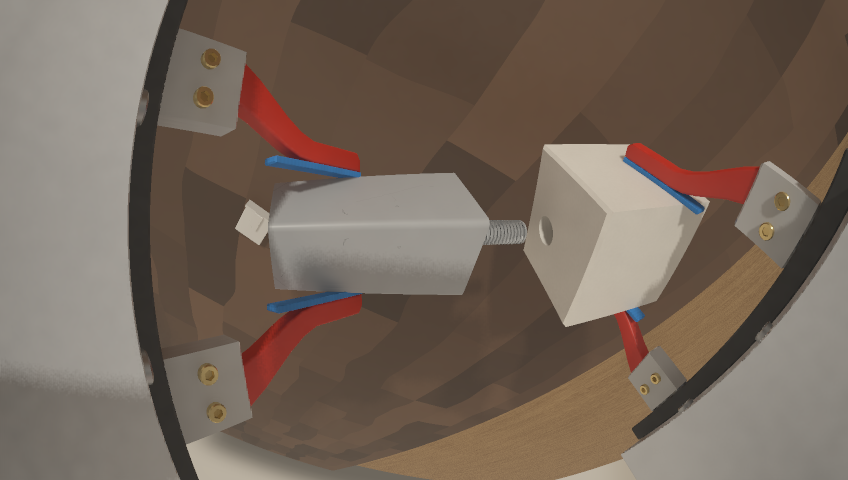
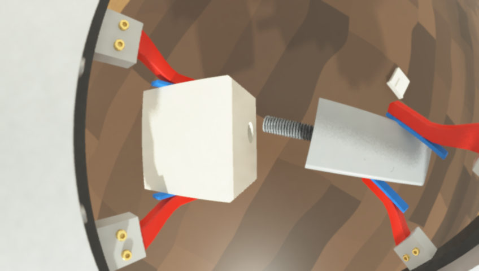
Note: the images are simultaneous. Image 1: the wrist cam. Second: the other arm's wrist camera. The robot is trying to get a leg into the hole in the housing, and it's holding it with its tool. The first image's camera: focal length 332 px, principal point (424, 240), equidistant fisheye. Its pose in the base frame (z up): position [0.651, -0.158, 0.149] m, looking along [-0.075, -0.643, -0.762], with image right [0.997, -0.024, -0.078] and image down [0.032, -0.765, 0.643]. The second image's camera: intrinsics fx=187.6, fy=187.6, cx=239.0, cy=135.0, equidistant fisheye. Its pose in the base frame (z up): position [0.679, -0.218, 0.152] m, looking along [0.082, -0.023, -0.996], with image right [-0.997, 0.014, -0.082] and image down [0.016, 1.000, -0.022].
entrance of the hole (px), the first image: (545, 230)
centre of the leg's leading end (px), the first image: (520, 232)
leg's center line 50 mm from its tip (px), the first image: (367, 233)
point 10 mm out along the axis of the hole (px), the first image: (517, 234)
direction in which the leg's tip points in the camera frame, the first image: [0.94, -0.02, 0.35]
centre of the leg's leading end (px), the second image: (265, 123)
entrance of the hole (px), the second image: (250, 132)
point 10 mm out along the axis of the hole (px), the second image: (272, 132)
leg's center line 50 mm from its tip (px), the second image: (372, 147)
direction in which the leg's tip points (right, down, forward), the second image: [-0.88, -0.21, 0.43]
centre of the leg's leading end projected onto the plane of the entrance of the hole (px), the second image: (253, 124)
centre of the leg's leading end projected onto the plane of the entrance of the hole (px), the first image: (535, 230)
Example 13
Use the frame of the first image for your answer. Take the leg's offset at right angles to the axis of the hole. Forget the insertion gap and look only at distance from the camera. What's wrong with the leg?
Too far from the camera.
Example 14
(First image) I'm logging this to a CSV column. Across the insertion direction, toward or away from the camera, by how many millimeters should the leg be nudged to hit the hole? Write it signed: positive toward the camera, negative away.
7.3
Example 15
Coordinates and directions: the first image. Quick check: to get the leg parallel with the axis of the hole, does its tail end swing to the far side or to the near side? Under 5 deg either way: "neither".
far side
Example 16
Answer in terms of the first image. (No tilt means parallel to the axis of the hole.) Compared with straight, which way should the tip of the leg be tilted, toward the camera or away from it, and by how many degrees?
Toward the camera, 14°
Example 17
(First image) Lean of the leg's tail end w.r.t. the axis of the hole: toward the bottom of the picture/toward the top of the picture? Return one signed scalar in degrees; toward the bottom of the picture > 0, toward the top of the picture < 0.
-5
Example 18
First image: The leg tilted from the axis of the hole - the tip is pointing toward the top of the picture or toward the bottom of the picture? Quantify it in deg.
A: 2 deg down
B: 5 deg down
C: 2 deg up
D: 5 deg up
B
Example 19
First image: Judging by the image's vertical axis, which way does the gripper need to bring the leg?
Down
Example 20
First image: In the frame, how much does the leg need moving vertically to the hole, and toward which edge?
0.7 mm, toward the bottom edge
